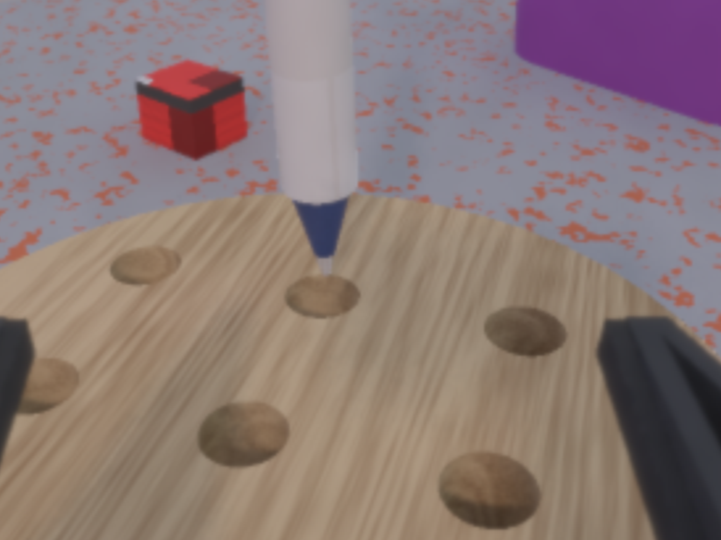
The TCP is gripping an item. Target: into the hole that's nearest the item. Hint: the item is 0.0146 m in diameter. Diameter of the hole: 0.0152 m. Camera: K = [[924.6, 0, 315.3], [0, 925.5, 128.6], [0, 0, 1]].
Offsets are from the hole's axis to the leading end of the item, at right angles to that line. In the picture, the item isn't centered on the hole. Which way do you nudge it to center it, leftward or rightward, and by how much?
Leftward, 0.9 mm

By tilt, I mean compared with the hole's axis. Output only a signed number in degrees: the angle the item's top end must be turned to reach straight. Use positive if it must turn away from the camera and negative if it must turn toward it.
3

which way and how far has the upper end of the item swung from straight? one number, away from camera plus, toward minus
-3°
